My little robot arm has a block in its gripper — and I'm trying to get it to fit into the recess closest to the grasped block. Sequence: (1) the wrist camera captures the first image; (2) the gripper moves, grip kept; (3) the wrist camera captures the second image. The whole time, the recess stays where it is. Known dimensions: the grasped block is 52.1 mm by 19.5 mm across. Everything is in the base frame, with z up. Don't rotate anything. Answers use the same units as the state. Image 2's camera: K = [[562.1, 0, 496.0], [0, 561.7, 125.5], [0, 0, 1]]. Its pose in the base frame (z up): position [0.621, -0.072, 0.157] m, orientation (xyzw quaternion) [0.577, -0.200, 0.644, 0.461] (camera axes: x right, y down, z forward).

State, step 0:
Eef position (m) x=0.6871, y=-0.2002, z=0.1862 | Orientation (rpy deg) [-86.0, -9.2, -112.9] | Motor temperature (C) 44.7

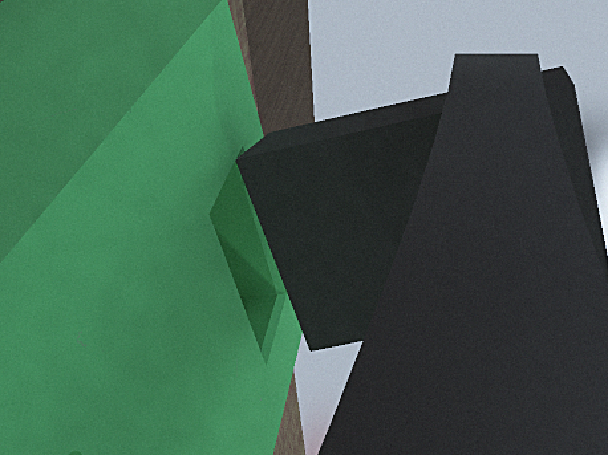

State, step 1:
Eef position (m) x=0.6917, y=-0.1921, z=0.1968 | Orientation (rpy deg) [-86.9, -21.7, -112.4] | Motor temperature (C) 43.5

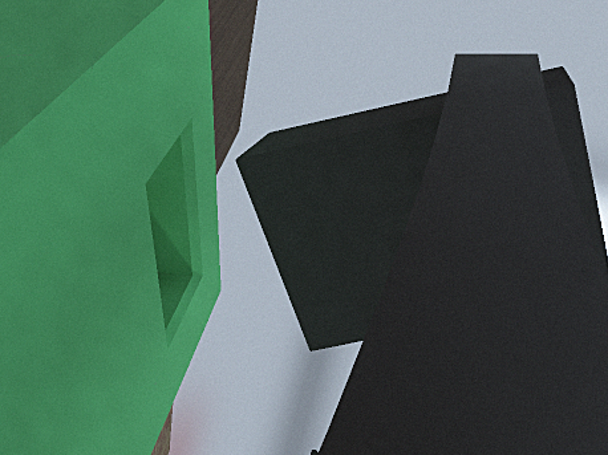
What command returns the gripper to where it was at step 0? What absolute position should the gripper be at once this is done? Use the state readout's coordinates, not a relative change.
x=0.6871, y=-0.2002, z=0.1862
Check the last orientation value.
[-86.9, -21.7, -112.4]
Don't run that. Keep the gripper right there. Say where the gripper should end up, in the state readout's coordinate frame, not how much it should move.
x=0.6917, y=-0.1921, z=0.1968
